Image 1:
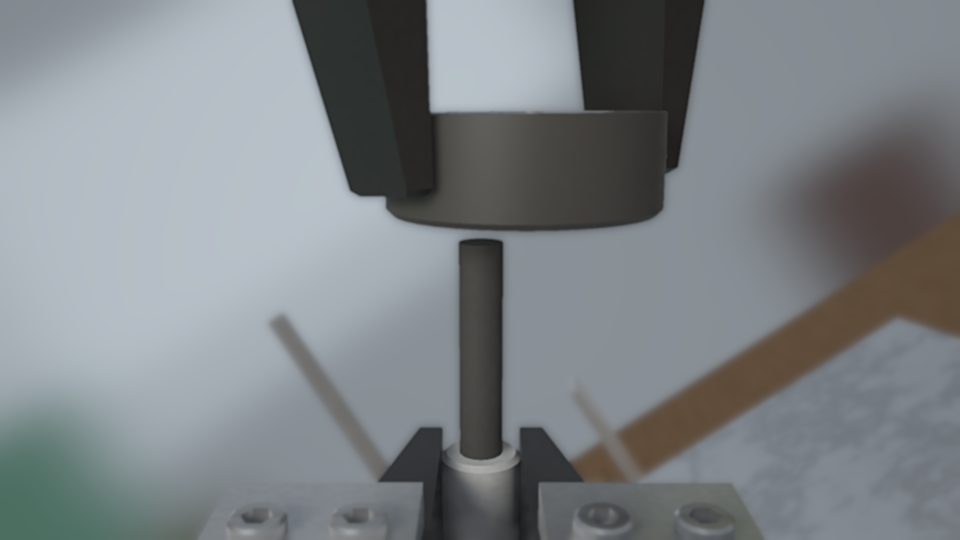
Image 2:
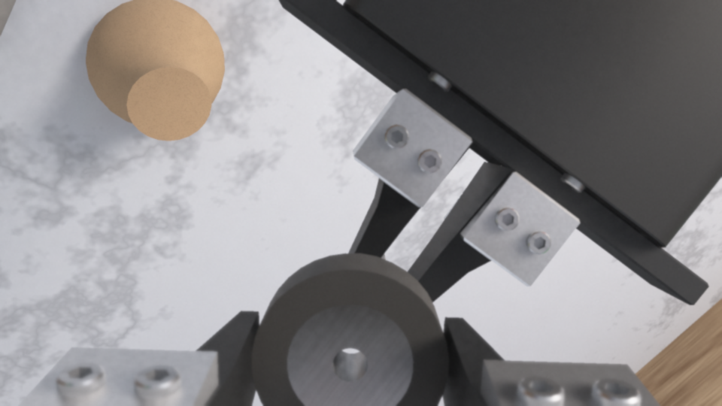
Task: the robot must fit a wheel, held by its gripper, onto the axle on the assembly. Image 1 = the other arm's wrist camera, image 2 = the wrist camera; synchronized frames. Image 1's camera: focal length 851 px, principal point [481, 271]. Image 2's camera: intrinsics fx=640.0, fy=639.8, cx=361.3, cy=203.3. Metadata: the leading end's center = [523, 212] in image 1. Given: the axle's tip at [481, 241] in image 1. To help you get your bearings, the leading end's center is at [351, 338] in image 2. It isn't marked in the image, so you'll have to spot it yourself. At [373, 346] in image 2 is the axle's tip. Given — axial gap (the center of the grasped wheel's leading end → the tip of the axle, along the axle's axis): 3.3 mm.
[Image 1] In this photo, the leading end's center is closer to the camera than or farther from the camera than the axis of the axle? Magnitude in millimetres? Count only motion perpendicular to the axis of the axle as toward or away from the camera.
0 mm
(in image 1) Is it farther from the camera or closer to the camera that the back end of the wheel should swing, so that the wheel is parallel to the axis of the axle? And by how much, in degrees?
closer, 1.5 degrees
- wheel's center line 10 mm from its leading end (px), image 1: [523, 120]
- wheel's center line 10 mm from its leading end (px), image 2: [350, 362]
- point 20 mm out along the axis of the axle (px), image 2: [376, 396]
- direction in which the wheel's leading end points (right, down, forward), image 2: [0.01, -0.17, 0.99]
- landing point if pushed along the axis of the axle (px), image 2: [351, 331]
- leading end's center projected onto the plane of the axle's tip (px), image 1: [523, 241]
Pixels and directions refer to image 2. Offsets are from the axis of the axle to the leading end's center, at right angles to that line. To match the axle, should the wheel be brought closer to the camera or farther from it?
Farther
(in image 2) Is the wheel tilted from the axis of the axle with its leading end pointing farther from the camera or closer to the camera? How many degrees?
closer, 1.4 degrees
